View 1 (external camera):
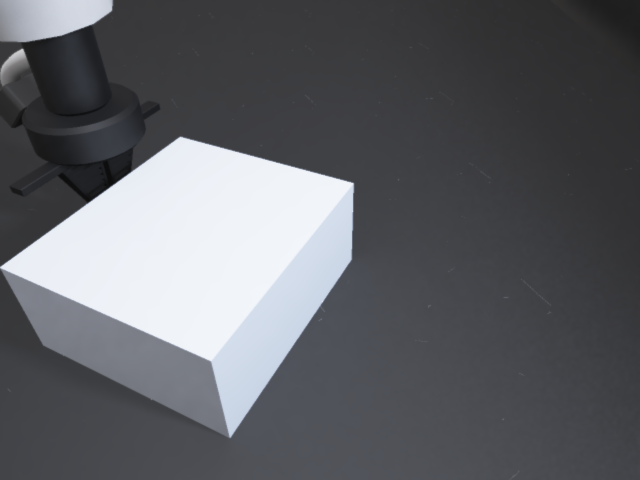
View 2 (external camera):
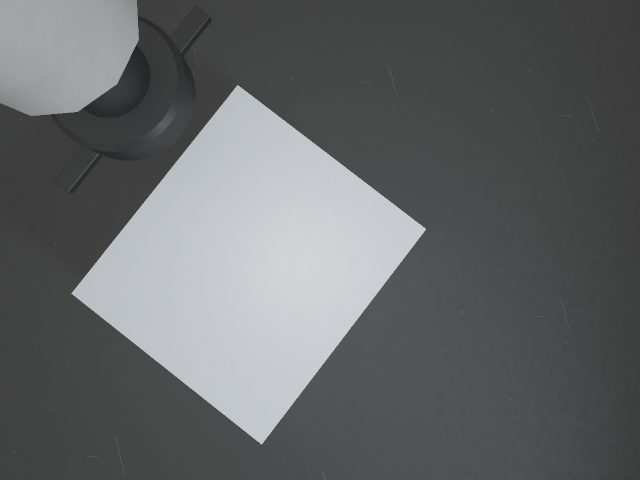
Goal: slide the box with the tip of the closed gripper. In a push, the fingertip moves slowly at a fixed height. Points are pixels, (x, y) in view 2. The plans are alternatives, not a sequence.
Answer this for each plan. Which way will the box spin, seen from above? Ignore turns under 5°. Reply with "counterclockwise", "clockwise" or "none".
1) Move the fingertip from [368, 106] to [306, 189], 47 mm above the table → none
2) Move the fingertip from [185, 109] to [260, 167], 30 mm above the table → clockwise
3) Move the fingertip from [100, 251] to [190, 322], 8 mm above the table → counterclockwise
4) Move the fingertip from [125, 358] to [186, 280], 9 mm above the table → clockwise
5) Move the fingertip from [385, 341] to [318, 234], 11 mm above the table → counterclockwise
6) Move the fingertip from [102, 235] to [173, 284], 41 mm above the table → counterclockwise
